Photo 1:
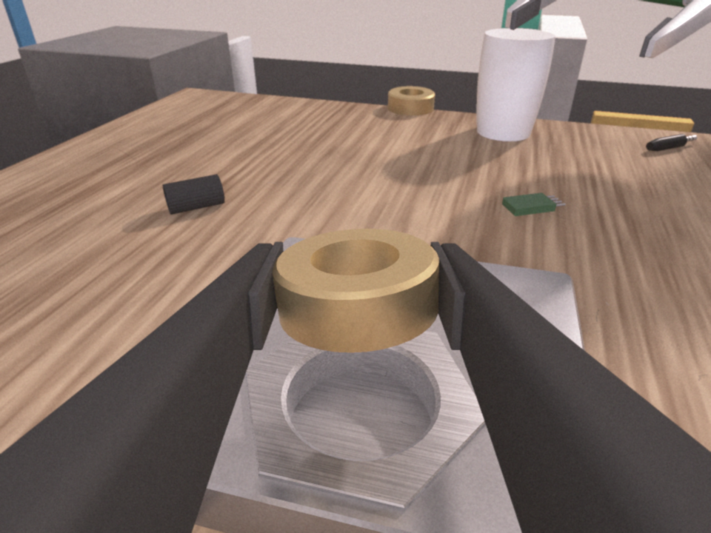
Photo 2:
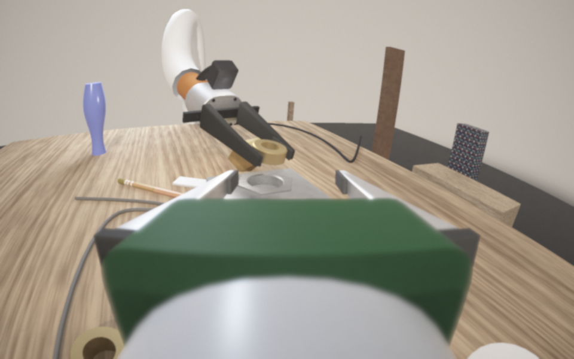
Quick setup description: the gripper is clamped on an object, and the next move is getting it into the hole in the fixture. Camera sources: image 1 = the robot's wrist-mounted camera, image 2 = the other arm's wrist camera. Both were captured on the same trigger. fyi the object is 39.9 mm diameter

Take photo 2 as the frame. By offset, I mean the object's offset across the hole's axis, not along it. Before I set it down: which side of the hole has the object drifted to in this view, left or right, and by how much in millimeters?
Right, 1.2 millimeters
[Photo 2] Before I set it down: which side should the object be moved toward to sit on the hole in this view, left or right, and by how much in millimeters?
Left, 1.2 millimeters
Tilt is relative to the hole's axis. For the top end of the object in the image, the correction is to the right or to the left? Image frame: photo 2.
left
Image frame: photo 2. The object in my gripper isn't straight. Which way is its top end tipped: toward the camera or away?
Toward the camera.
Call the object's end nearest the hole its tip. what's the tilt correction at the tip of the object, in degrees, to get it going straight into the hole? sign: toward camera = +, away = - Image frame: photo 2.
+5°
